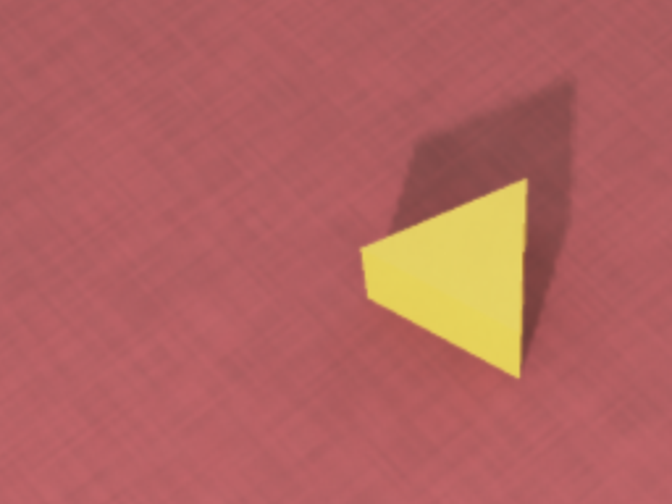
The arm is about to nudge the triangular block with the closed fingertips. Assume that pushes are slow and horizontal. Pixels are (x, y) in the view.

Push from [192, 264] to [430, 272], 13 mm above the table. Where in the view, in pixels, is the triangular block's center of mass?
[470, 277]

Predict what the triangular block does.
It slides along with almost no turn.
